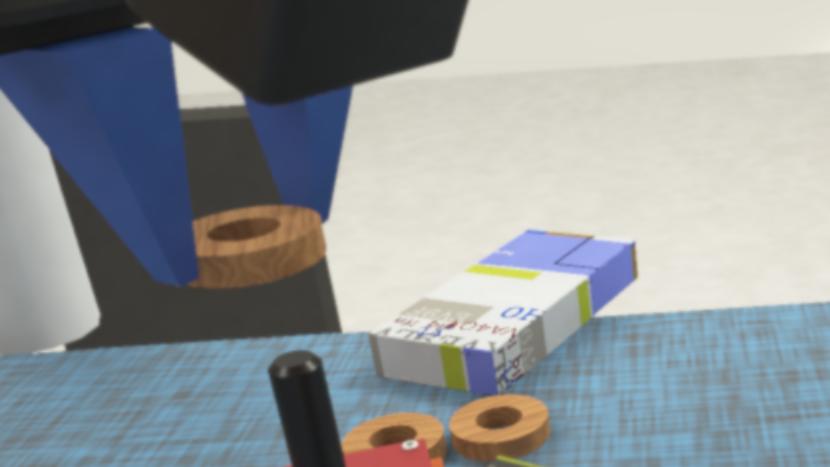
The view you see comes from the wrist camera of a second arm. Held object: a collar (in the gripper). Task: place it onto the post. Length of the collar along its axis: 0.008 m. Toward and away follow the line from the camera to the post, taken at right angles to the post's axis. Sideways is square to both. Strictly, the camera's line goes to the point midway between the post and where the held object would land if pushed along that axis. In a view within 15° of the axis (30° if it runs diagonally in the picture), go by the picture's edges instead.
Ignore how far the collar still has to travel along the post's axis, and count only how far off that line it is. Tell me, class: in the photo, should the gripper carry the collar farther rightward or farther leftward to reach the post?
It should carry it farther rightward.

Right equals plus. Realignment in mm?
4.4 mm

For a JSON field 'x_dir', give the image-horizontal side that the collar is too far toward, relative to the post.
left

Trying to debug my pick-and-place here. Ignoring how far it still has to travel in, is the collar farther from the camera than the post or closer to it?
Closer

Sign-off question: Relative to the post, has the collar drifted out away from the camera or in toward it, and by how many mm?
In toward the camera, 9.4 mm
